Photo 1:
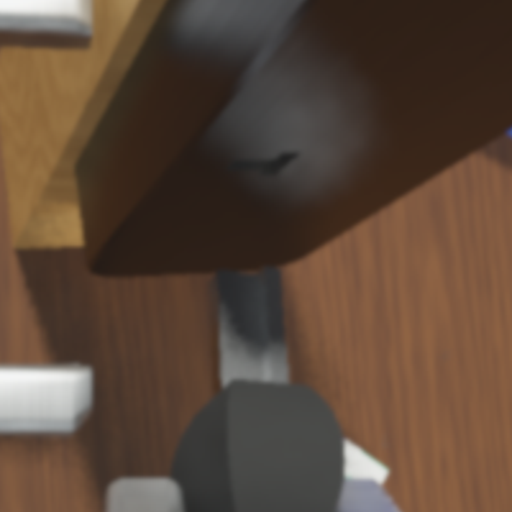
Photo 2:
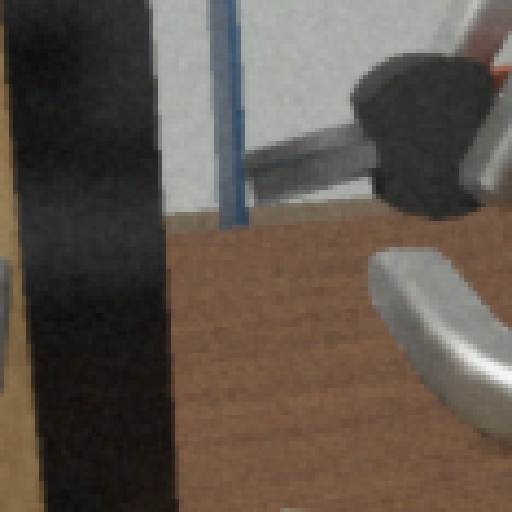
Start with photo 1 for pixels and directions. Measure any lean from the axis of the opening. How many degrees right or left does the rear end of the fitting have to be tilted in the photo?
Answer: 4° right.

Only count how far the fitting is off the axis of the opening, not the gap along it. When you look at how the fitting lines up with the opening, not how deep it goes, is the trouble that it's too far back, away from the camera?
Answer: Yes

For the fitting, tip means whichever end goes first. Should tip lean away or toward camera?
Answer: toward

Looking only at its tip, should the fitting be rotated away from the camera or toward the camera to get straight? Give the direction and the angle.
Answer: Toward the camera, 15°

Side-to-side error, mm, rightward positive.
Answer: -3.6 mm

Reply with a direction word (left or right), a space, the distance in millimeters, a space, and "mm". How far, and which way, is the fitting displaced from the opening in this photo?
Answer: left 3.6 mm
